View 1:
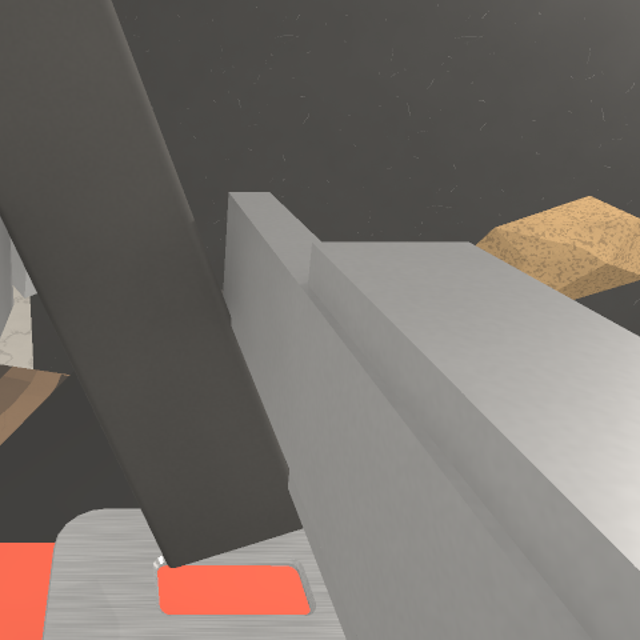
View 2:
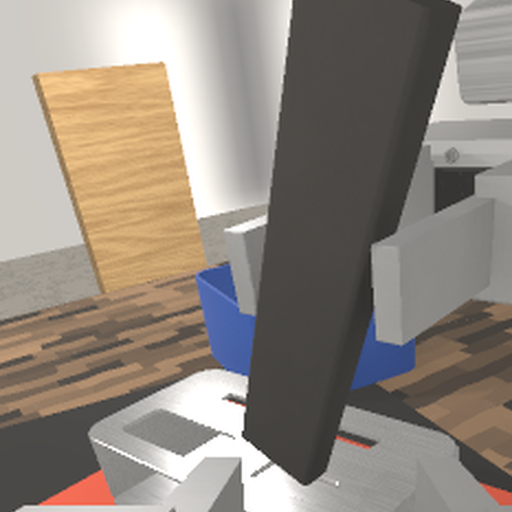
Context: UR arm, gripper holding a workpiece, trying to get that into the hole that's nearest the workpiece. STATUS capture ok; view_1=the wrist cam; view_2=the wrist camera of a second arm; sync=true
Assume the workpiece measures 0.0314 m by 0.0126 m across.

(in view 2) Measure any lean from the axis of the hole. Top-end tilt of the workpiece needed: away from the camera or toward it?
The top end needs tilting 17° away from the camera.

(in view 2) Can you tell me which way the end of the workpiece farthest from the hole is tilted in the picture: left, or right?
Right

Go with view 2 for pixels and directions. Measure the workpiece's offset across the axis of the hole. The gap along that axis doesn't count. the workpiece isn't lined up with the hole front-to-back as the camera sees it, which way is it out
forward, toward the camera

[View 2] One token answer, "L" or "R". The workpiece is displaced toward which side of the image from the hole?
L

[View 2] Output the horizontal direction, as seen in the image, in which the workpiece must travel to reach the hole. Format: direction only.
right
